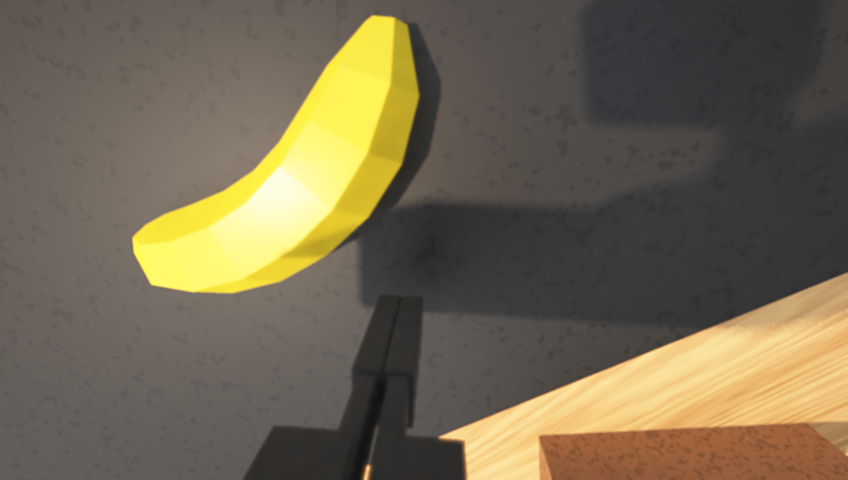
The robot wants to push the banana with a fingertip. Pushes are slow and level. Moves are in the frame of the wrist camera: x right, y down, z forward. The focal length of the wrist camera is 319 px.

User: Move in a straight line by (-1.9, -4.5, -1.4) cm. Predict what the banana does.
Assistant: It slides, and turns counterclockwise by about 30° (seen from above).
